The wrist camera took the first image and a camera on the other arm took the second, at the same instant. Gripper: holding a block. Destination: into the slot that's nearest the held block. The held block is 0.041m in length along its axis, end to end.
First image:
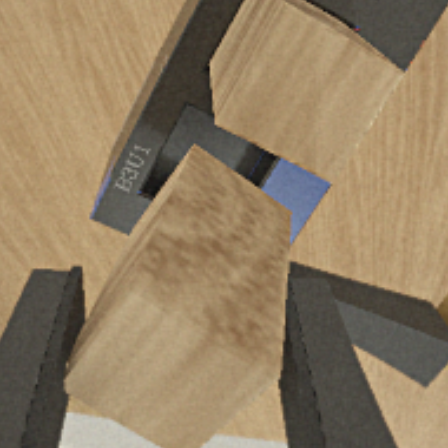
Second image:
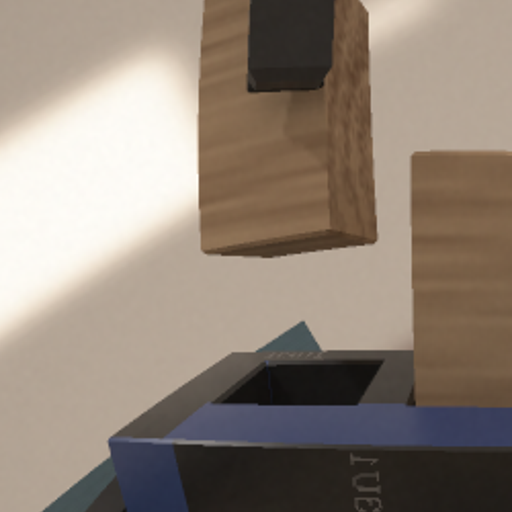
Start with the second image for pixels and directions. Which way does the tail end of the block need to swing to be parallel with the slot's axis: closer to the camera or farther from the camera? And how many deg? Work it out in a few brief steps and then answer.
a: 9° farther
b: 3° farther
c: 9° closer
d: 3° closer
If it were straight, the block would be seen about 87° from end-on
It's seen about 96° from end-on
Its tail end leans 96 - 87 = 9° farther from the camera, so its leading end points closer to the camera
Final answer: c

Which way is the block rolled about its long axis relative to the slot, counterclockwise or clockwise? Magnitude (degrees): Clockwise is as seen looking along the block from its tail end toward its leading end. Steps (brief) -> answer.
Across its leading end, its midline runs from x=241, y=256 to x=353, y=239
Matched to the slot, that would run from x=238, y=256 to x=355, y=240
So it's rolled about 6° clockwise
Final answer: clockwise, 6°

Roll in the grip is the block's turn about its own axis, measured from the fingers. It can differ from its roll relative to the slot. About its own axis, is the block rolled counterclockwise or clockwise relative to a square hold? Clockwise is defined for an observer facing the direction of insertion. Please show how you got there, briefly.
Across its leading end, its midline runs from x=241, y=256 to x=353, y=239
Square in the fingers, that would run from x=232, y=254 to x=355, y=243
So it's rolled about 31° clockwise
Final answer: clockwise
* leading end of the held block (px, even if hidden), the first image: x=210, y=218
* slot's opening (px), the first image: x=210, y=172
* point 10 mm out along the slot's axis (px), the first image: x=211, y=194
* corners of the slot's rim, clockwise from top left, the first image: x=187, y=105, x=281, y=152, x=230, y=233, x=141, y=192
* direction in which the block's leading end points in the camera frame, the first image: [0.17, -0.54, 0.82]
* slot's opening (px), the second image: x=303, y=379
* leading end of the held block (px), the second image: x=294, y=247
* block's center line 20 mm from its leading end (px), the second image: x=289, y=116
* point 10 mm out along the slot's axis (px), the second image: x=297, y=314
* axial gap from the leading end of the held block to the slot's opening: 19.7 mm
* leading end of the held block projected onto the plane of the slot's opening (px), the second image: x=304, y=378
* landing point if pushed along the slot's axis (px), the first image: x=208, y=171
